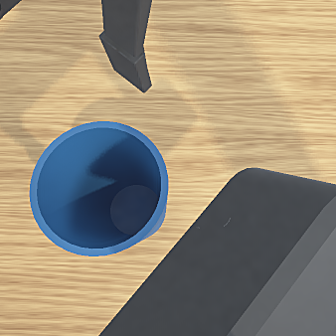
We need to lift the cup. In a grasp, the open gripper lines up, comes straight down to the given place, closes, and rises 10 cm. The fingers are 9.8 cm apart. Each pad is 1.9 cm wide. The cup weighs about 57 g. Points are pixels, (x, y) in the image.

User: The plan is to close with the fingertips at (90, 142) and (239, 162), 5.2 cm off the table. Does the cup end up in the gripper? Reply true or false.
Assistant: false
